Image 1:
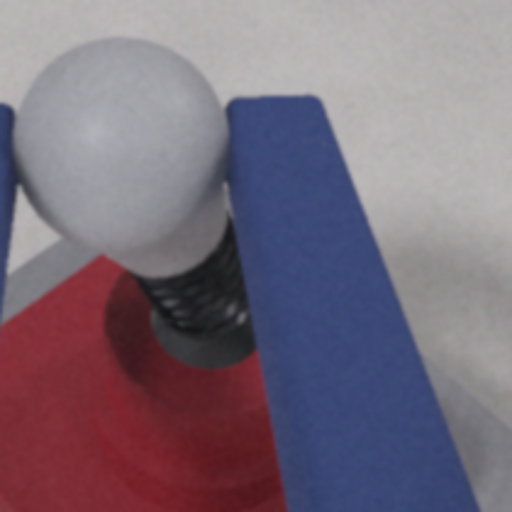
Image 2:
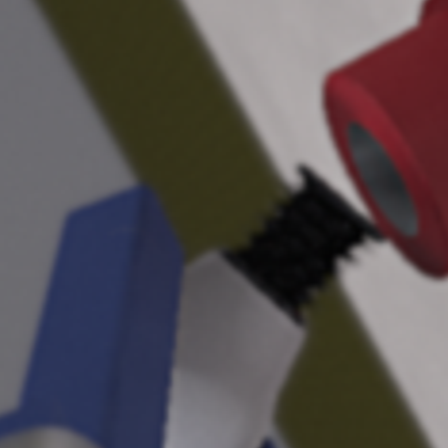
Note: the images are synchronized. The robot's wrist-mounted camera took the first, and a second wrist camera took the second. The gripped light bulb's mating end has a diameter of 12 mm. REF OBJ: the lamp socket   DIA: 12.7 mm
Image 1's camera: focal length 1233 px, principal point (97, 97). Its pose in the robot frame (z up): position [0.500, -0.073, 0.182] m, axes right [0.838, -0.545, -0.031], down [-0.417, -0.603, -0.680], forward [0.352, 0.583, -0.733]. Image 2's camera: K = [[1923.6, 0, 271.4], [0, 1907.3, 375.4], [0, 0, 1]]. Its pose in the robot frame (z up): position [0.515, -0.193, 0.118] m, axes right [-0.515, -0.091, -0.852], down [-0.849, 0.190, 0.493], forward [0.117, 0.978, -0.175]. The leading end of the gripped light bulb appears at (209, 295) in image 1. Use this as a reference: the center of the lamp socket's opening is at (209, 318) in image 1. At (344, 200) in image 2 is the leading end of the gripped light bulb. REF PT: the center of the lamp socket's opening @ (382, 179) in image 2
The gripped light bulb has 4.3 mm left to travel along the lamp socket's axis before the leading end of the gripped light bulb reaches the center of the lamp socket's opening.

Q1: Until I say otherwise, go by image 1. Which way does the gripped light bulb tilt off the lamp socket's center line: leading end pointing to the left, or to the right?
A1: Right
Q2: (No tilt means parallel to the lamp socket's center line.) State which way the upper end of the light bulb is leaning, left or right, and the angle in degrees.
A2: Left, 22 degrees
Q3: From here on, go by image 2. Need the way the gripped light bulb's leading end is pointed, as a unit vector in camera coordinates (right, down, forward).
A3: [0.67, -0.74, -0.05]
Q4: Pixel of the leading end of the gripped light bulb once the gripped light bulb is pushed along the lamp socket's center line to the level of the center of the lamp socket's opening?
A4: (381, 179)
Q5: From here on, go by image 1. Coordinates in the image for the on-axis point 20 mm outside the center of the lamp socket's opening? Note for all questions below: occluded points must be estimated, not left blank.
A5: (216, 206)
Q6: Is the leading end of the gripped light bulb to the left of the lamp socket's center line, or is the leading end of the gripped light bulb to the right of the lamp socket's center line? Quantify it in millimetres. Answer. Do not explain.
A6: 0 mm
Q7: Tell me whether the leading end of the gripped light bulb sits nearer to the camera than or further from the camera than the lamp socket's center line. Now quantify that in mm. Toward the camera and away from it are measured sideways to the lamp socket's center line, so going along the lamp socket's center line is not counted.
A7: 0 mm
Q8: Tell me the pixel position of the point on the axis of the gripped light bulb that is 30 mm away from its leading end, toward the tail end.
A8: (100, 110)
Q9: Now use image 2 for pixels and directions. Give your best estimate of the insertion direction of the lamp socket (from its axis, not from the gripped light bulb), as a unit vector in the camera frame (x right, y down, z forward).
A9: [0.85, -0.49, 0.17]
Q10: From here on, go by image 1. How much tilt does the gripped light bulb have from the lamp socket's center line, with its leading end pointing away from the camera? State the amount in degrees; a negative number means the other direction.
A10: -1
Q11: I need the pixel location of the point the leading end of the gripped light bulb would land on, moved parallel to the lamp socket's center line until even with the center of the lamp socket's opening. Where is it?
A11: (208, 317)
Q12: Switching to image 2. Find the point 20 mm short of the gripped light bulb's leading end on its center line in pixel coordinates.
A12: (205, 351)
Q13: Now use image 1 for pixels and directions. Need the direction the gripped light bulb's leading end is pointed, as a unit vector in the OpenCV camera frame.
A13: [0.39, 0.67, 0.63]
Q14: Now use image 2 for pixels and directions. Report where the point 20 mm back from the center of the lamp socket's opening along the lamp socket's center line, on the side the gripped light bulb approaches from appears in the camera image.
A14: (205, 278)
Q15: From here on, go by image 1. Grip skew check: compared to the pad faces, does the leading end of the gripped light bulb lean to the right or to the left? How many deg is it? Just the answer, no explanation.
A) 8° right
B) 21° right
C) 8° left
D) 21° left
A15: B
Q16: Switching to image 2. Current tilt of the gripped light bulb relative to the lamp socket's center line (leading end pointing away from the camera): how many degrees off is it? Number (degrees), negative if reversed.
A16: -12
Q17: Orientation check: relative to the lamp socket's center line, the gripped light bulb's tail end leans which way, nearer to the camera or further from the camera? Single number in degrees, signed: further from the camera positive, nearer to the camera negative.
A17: 12
